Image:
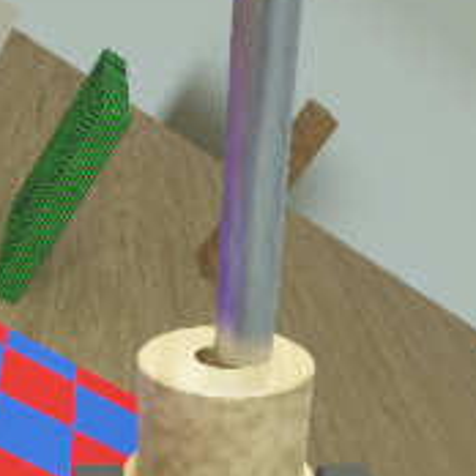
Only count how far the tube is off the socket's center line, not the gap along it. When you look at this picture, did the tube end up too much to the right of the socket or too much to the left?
right
